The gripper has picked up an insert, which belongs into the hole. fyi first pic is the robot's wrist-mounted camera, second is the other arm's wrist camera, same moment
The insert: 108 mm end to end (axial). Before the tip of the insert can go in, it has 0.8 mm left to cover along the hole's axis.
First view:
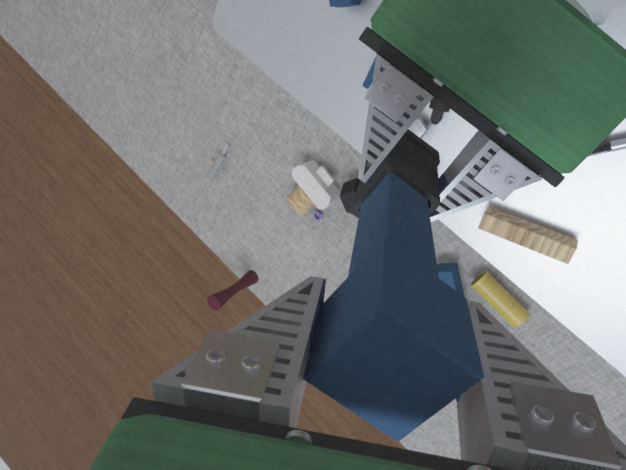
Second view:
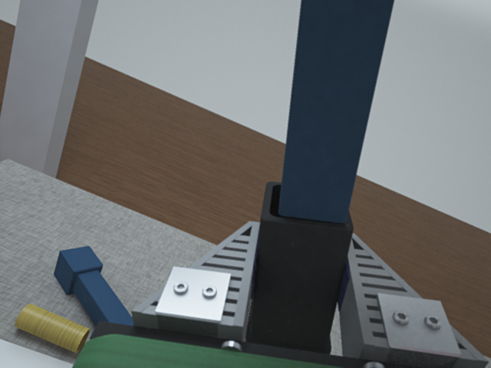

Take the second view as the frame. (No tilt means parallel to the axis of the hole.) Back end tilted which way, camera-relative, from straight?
Toward the camera.
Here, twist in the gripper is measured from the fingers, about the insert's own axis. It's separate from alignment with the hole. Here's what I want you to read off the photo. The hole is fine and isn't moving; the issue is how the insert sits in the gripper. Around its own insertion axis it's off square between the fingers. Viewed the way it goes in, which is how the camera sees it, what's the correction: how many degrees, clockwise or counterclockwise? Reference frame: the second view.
31 degrees counterclockwise
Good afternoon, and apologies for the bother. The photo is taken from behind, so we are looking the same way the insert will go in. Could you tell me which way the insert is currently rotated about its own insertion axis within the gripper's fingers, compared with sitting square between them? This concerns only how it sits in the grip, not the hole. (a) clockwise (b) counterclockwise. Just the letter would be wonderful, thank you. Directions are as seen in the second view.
a
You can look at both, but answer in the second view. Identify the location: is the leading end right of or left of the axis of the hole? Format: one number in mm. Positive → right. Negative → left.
2
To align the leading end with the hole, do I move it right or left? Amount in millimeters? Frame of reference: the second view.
Left, 2 mm
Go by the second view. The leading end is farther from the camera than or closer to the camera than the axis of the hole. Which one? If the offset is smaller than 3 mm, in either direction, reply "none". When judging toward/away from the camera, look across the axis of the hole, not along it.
none
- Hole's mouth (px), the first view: (394, 207)
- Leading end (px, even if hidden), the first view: (393, 203)
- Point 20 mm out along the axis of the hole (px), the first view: (391, 228)
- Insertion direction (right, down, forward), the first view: [0.20, -0.48, 0.86]
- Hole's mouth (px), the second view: (305, 202)
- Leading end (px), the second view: (311, 203)
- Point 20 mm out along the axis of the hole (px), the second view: (314, 146)
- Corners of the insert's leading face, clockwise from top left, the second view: (284, 186), (339, 192), (343, 224), (280, 216)
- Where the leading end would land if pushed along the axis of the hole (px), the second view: (311, 205)
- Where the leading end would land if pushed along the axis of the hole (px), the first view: (393, 202)
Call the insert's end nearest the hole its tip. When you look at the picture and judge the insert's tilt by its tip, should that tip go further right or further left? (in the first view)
The tip should go further right.
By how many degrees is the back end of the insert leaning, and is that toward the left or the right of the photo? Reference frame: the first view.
2°, toward the right.
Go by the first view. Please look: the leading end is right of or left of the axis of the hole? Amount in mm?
Left, 1 mm
